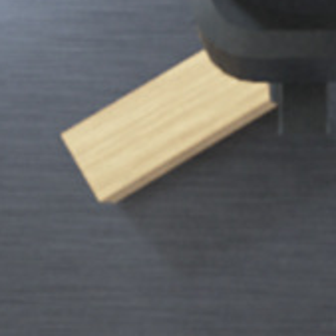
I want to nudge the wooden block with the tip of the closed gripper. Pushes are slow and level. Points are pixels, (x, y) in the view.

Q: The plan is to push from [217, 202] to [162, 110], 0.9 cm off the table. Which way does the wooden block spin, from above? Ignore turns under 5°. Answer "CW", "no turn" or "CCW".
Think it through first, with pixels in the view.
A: In the view, it goes mostly up.
The center of mass is at [178, 116].
The push's line passes left of the center of mass.
Pushing up, left of the center of mass, turns it clockwise.
Answer: CW
